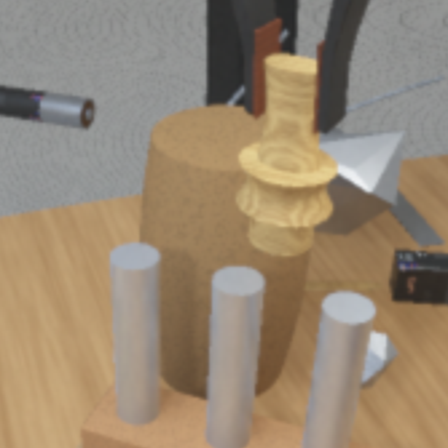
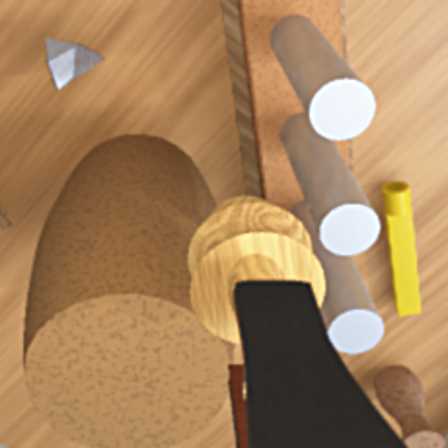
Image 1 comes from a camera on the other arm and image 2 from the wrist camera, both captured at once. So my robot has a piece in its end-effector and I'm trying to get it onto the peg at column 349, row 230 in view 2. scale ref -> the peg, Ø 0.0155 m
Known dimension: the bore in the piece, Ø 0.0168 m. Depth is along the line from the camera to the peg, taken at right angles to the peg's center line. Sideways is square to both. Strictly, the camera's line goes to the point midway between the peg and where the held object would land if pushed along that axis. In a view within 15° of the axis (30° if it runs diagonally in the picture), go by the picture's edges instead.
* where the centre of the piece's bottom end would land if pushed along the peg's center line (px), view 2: (243, 229)
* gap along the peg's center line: 0.4 mm

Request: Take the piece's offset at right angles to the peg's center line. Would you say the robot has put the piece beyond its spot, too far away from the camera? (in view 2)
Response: No
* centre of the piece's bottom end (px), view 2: (243, 230)
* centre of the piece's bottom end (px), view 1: (280, 238)
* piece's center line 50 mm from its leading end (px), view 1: (295, 95)
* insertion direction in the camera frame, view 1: [0.06, 0.76, 0.64]
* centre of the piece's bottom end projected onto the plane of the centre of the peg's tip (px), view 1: (280, 239)

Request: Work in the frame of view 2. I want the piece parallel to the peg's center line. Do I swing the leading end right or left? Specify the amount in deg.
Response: right, 0.4°
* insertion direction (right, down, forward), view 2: [0.00, -0.44, 0.90]
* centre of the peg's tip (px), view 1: (238, 280)
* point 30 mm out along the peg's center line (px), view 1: (243, 192)
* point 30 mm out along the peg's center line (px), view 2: (383, 299)
